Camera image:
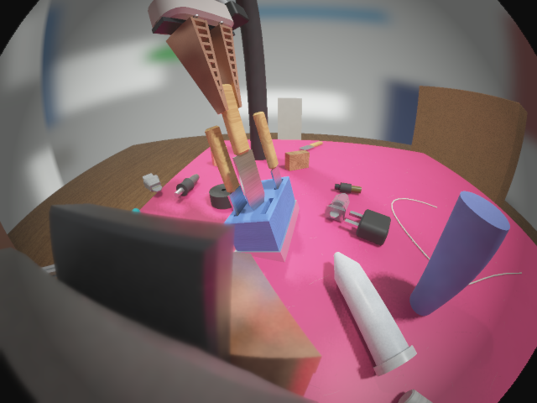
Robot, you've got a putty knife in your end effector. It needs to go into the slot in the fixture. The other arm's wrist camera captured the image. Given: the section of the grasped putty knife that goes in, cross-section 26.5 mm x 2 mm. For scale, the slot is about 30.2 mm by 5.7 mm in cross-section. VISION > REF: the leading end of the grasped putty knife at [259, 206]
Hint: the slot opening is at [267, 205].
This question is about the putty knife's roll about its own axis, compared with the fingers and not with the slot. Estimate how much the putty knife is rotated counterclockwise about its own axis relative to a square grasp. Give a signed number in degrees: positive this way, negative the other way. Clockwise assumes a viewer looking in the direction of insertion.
-5
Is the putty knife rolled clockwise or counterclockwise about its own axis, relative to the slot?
clockwise
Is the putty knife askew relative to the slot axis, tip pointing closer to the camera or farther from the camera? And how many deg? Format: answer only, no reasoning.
closer, 2 degrees
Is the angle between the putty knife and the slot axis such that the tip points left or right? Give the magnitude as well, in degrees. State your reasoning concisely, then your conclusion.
Tip at [259, 206]
50 mm back along its center line: [244, 158]
If it were straight, that would be at [243, 159]
The difference has a component of 1.2 px right
At about 1.1 px/mm, that's 1.2 / 1.1 = 1.1 mm
Its back end leans asin(1.1 / 50) = 1° that way, so its tip points left
Answer: left, 1 degree
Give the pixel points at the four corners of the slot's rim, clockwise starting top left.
[268, 198], [273, 197], [265, 213], [260, 214]
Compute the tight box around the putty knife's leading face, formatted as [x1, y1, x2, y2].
[253, 202, 264, 210]
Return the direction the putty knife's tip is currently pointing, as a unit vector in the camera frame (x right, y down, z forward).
[0.26, 0.88, 0.40]
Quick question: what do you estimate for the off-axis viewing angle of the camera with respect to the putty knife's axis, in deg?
66 degrees
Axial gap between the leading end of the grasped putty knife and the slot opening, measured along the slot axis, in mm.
0.5 mm
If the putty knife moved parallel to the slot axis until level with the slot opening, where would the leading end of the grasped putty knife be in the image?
[259, 206]
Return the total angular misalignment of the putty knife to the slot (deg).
3 degrees
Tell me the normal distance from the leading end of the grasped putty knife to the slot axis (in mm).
8.7 mm
